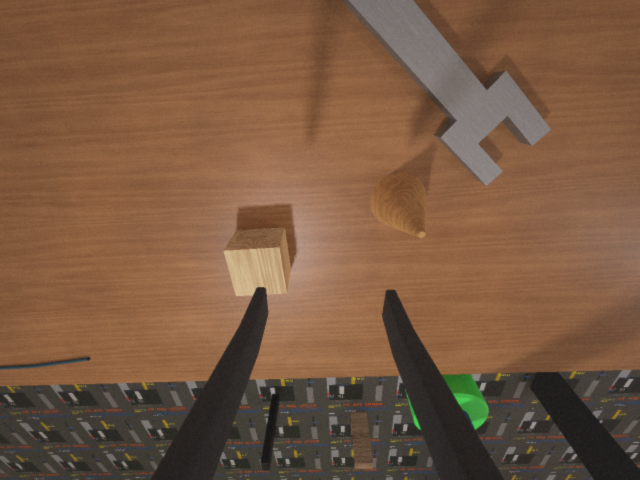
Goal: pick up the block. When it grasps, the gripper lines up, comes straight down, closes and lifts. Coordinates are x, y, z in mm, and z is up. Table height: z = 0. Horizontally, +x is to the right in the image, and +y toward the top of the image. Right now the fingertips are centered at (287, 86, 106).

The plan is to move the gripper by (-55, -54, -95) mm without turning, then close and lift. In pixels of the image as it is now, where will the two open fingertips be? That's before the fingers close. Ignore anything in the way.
(231, 277) and (297, 279)

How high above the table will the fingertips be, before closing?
11 mm

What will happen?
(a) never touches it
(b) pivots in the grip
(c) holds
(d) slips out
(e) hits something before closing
c

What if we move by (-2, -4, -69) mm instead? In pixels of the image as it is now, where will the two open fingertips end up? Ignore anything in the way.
(281, 244) and (362, 246)

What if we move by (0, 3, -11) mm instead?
(270, 284) and (380, 286)
